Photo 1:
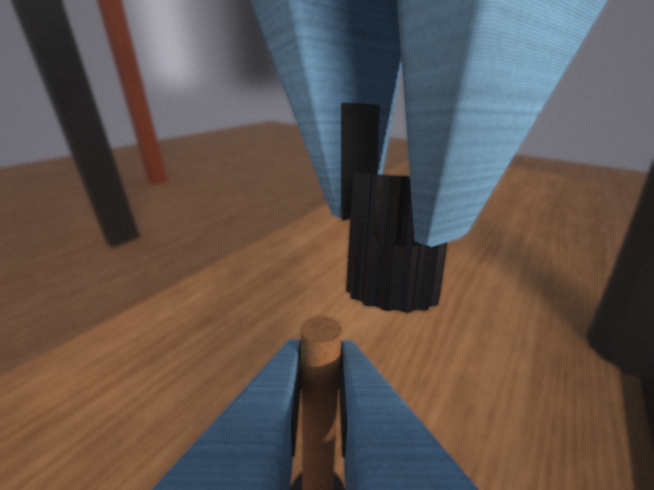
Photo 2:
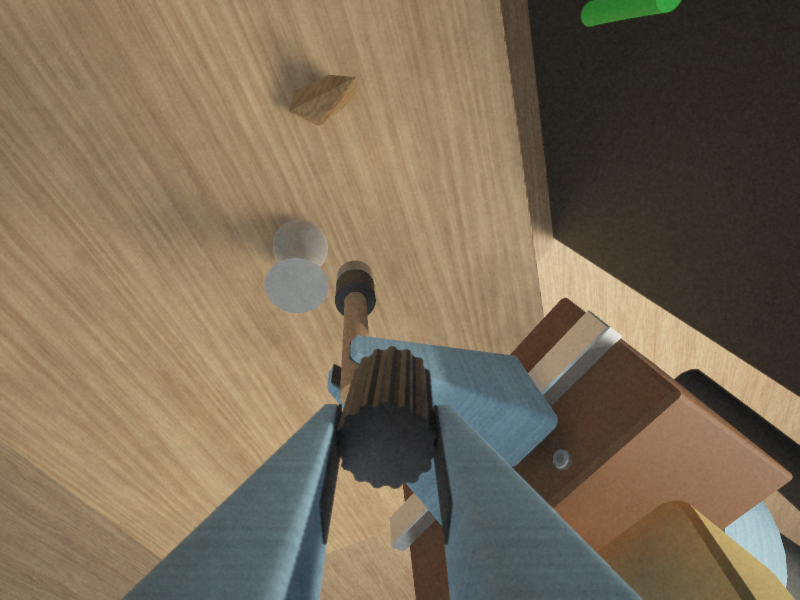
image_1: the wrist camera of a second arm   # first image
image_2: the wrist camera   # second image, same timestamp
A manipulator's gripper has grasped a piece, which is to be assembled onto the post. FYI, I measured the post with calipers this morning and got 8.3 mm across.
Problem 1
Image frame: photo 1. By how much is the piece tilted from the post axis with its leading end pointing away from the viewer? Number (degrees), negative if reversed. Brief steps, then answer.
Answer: If it were straight, the piece would be seen about 59° from end-on
It's seen about 69° from end-on
Its rear end leans 69 - 59 = 10° away from the viewer, so its leading end points toward the viewer
Answer: -10
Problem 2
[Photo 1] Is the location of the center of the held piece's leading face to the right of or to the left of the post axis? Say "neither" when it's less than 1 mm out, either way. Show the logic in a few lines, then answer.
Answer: Leading end at [391, 292], post at [321, 328]
Gap along the axis ≈ 9.1 mm
Pushed straight on, it lands at [386, 331]
Its miss has a component of 65.6 px to the right
Scale that way ≈ 5.02 px/mm
Offset = 65.6 / 5.02 = 13.1 mm
Answer: right
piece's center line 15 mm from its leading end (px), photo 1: [399, 213]
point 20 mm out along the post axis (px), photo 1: [323, 236]
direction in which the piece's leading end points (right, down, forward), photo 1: [-0.04, 0.97, 0.22]
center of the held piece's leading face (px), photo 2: [392, 382]
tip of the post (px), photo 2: [356, 395]
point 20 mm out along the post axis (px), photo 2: [357, 458]
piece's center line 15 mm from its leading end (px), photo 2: [388, 423]
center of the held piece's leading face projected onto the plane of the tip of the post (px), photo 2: [388, 359]
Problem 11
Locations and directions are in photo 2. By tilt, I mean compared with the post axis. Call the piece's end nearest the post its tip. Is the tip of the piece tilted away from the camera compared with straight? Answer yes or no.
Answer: yes
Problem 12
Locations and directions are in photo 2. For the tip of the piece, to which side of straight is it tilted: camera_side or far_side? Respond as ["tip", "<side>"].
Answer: ["tip", "far_side"]
